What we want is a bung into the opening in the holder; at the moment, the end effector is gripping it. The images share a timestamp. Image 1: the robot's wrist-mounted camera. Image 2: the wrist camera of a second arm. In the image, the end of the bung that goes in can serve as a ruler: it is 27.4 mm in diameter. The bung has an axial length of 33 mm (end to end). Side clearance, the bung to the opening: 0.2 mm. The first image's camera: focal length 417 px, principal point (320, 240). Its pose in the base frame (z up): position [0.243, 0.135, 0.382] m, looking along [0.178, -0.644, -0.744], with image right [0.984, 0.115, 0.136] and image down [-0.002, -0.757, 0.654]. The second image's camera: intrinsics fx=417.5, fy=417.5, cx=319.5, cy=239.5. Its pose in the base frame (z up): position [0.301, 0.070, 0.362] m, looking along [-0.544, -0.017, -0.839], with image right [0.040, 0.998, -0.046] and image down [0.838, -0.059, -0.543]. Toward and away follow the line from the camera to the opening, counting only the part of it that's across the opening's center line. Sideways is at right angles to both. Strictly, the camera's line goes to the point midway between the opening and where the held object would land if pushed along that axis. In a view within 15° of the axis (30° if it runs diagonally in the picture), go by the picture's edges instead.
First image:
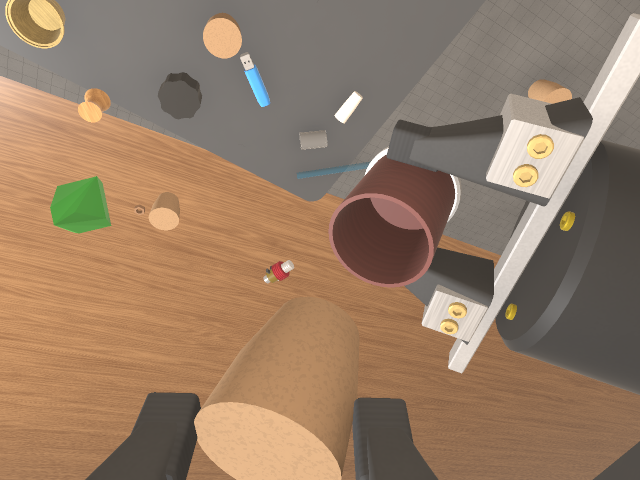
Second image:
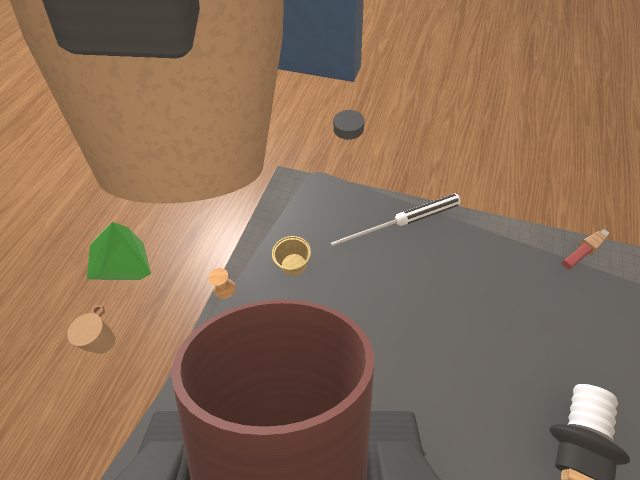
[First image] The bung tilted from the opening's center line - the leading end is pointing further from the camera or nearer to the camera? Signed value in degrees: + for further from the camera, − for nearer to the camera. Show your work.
If it were straight, the bung would be seen about 51° from end-on
It's seen about 48° from end-on
Its back end leans 51 - 48 = 3° nearer to the camera, so its leading end points further from the camera
=> +3
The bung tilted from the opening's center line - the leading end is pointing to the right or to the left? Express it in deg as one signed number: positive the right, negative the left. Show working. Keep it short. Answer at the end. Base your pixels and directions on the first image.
Leading end at (317, 330)
30 mm back along its center line: (270, 441)
If it were straight, that would be at (251, 434)
The difference has a component of 19.3 px to the right
At about 5.29 px/mm, that's 19.3 / 5.29 = 3.6 mm
Its back end leans asin(3.6 / 30) = 7° that way, so its leading end points to the left
=> -7
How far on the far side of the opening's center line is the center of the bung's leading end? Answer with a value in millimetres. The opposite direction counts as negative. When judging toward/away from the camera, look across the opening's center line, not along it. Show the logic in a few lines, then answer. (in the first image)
The first image: leading end at (317, 330), opening at (378, 243)
The second image: leading end at (183, 168), opening at (275, 352)
Let g be the gap along the axis, d the offset away from the first image's camera, and s the offset to the right in the first image
s ≈ -1.7 mm
In the first image it looks 26.3 mm out along the axis: 0.59 g + 0.81 d + 0.01 s = 26.3
In the second image it looks -10.9 mm across the axis (right is positive): -0.94 d - 0.34 s = -10.9
Solving: g = 27.8 mm, d = 12.2 mm
=> +12.2
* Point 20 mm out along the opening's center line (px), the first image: (353, 285)
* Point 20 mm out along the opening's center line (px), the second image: (268, 233)
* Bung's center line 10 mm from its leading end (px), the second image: (172, 91)
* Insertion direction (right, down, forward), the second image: [0.00, 0.91, 0.41]
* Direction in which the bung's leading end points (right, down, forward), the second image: [-0.03, 0.85, 0.52]
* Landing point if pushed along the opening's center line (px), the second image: (206, 335)
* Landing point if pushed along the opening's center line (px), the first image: (356, 268)
